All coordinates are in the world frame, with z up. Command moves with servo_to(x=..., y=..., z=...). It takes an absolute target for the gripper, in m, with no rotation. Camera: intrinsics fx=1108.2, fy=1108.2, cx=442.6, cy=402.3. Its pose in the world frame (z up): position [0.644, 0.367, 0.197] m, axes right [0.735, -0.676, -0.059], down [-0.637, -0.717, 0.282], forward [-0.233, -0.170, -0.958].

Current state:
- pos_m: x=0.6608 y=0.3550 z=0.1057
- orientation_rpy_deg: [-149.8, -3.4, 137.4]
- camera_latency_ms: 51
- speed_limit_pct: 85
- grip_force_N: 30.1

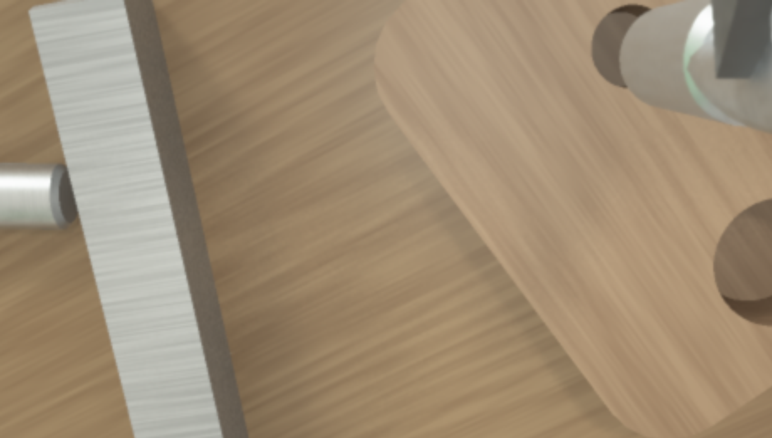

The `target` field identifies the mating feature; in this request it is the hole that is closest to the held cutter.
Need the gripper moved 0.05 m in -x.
servo_to(x=0.6108, y=0.3550, z=0.1057)
